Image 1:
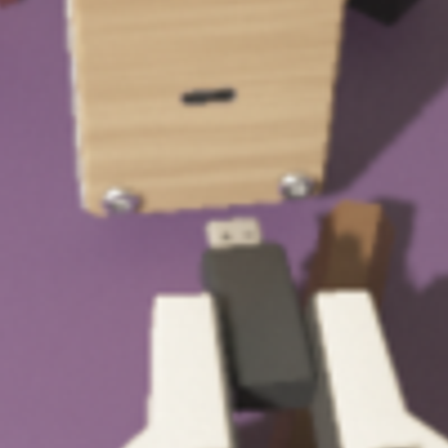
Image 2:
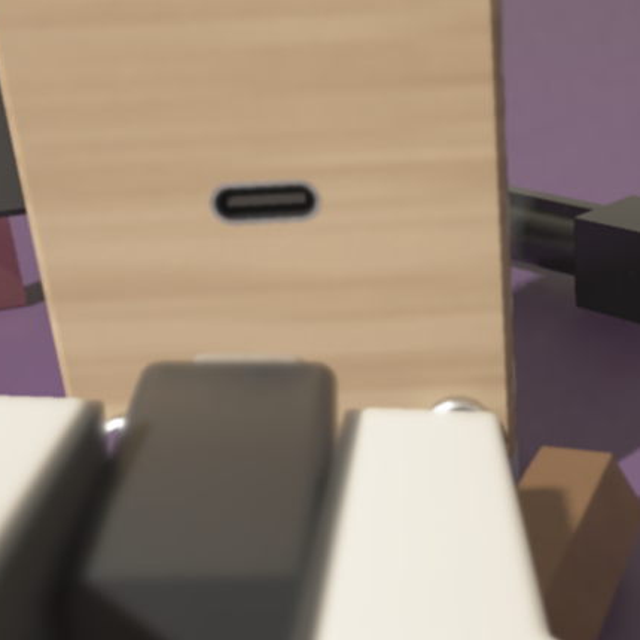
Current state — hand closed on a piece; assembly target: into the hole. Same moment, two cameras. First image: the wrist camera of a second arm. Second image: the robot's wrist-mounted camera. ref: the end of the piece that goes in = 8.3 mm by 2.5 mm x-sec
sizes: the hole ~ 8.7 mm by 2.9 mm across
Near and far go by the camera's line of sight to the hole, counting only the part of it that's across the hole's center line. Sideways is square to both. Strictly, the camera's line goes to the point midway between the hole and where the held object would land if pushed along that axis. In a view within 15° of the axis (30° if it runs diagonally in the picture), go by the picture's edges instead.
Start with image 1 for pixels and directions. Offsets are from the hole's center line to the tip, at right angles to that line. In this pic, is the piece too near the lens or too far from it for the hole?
Too far
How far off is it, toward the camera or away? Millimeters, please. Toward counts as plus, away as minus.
-5.9 mm
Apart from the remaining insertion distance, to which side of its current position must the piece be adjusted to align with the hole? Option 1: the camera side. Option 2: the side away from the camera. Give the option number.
1
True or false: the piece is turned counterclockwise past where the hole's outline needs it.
False
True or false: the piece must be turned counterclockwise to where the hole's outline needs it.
True
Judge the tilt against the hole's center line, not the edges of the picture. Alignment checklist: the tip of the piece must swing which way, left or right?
right
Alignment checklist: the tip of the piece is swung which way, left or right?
left
